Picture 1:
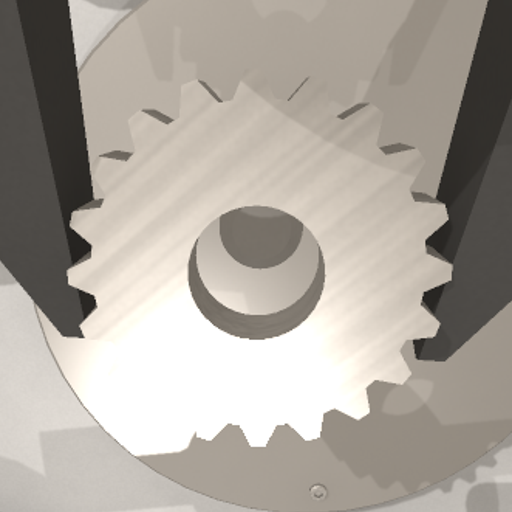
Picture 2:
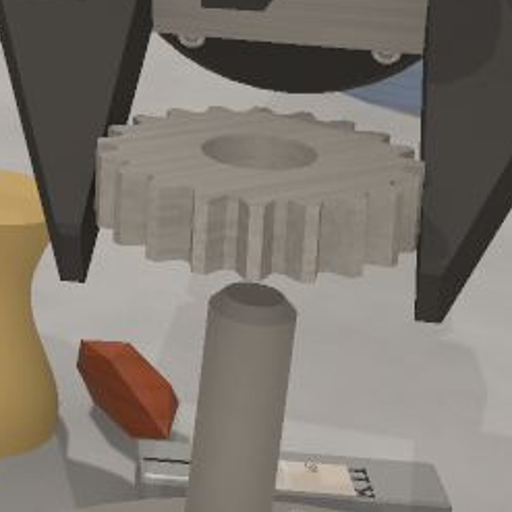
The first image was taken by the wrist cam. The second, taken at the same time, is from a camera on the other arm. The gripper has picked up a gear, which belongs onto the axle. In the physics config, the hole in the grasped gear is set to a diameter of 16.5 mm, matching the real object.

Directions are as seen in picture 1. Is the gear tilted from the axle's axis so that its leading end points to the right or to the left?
right

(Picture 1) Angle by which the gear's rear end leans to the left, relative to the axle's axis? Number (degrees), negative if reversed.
3.2

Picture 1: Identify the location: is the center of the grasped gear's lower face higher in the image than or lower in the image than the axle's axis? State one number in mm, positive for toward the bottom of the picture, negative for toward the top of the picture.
1.4

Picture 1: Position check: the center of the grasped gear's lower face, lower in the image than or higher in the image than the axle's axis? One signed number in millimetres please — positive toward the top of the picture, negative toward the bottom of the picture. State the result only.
-1.4

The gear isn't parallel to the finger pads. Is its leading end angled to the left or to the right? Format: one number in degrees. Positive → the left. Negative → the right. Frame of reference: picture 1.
0.0
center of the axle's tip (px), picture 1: (261, 230)
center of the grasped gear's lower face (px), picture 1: (257, 256)
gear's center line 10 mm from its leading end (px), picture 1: (256, 274)
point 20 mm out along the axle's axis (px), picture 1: (269, 260)
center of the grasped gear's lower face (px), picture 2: (255, 220)
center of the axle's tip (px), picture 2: (254, 294)
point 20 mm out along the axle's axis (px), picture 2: (270, 162)
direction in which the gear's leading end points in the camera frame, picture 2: [-0.04, 0.98, 0.18]
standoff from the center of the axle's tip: 11.7 mm
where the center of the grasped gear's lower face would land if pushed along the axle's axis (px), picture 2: (245, 297)
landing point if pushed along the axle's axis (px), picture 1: (253, 239)

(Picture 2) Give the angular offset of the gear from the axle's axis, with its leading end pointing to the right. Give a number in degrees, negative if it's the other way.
3.2
